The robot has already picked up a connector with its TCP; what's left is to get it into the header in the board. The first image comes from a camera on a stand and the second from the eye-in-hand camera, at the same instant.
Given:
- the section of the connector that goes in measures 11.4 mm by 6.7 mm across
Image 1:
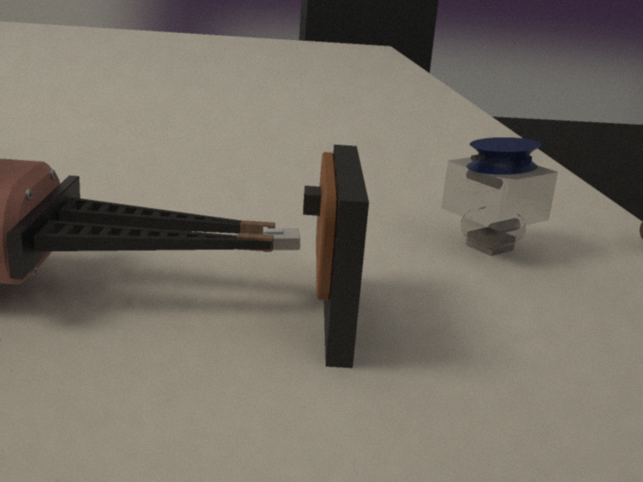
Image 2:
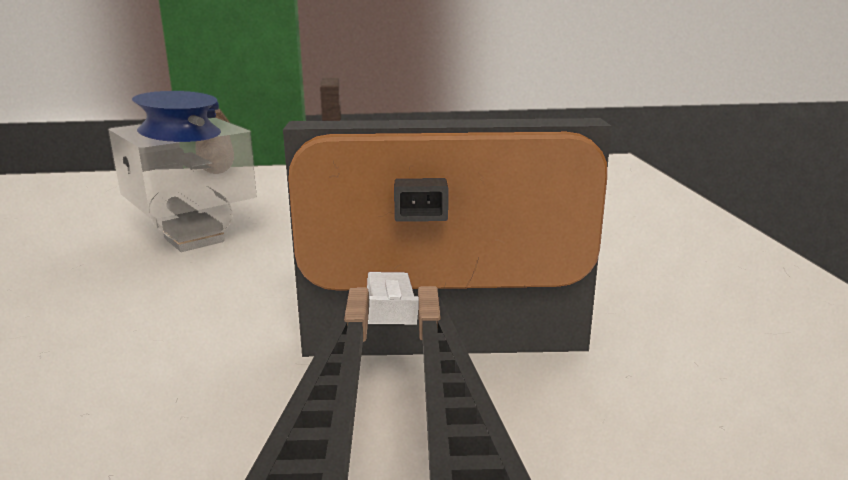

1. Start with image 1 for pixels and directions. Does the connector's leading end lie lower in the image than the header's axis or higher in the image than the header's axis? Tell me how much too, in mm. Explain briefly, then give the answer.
Leading end at (299, 239), header at (303, 199)
Gap along the axis ≈ 0.9 mm
Pushed straight in, it lands at (300, 239)
Its miss has a component of 39.3 px toward the bottom of the picture
Scale that way ≈ 2.11 px/mm
Offset = 39.3 / 2.11 = 18.6 mm
Answer: 18.6 mm lower
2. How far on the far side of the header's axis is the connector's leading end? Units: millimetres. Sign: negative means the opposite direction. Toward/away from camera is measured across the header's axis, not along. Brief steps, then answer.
Image 1: leading end at (299, 239), header at (303, 199)
Image 2: leading end at (387, 282), header at (421, 204)
Let g be the gap along the axis, d the offset away from image 1's camera, and s the offset downward in image 1
s ≈ 18.6 mm
In image 1 it looks 1.0 mm out along the axis: 1.0 g + 0.01 d = 1.0
In image 2 it looks -11.4 mm across the axis (right is positive): -0.97 d + 0.26 s = -11.4
Solving: g = 0.8 mm, d = 16.7 mm
Answer: 16.7
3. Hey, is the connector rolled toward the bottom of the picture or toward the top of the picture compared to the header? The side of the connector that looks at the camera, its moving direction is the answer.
down
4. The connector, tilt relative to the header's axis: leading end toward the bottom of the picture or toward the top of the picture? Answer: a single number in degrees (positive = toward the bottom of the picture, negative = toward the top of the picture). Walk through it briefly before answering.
Leading end at (299, 239)
10 mm back along its center line: (278, 239)
If it were straight, that would be at (278, 237)
The difference has a component of 1.5 px toward the bottom of the picture
At about 2.06 px/mm, that's 1.5 / 2.06 = 0.7 mm
Its back end leans asin(0.7 / 10) = 4° that way, so its leading end points toward the top of the picture
Answer: -4
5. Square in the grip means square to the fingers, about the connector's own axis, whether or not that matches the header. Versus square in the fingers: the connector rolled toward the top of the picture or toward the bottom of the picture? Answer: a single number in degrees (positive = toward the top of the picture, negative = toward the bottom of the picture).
-6
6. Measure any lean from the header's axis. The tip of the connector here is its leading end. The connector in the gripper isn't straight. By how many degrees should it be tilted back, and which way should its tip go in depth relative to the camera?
6°, tip toward the camera
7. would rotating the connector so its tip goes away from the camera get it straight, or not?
no
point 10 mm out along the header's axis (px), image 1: (282, 198)
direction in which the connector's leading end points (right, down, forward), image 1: [0.99, -0.01, 0.13]
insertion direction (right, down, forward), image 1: [1.00, 0.06, 0.03]
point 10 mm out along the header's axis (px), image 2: (422, 216)
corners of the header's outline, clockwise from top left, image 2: (399, 192), (442, 191), (442, 215), (400, 216)
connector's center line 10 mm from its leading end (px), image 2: (390, 299)
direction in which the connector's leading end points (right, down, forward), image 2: [-0.15, -0.40, 0.91]
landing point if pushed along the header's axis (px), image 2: (387, 281)
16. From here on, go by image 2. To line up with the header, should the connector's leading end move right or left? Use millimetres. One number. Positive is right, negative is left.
9.5
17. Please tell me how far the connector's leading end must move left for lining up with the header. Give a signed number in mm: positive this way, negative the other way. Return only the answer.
-9.5
